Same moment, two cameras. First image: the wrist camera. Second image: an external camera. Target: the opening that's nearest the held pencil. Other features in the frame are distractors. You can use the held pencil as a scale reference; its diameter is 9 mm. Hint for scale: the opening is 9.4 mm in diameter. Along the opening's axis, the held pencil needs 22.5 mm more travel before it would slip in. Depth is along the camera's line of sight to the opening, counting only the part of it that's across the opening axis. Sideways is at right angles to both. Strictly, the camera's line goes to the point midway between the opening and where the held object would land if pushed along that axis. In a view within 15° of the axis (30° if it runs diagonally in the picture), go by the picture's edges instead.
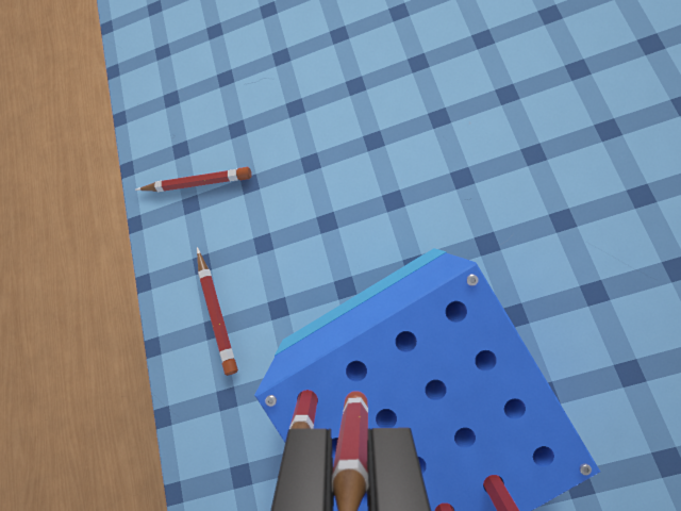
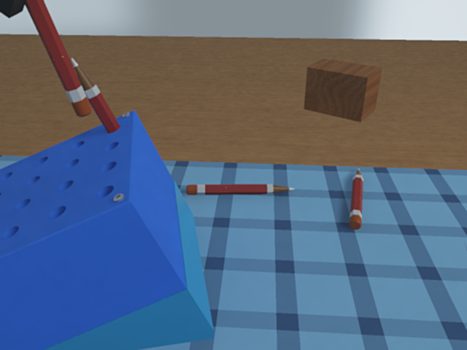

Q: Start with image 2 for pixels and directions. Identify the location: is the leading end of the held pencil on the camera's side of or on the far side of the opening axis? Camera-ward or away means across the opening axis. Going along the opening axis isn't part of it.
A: Far side
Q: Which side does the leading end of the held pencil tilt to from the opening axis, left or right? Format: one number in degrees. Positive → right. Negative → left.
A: -7
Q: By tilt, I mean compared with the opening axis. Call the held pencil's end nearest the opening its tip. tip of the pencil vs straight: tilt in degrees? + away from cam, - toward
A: +4°
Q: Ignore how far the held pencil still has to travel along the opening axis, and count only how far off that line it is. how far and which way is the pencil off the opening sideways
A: 3 mm left
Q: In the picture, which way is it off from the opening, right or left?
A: left
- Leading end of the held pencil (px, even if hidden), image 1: (356, 402)
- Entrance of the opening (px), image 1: (356, 371)
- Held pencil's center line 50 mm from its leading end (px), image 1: (352, 448)
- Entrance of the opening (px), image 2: (111, 146)
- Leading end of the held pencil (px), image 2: (85, 113)
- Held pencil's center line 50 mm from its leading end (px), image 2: (43, 23)
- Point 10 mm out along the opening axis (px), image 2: (102, 132)
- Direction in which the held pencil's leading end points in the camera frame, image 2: [0.22, 0.81, 0.54]
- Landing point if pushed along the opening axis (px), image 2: (105, 146)
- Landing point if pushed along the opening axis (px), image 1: (355, 381)
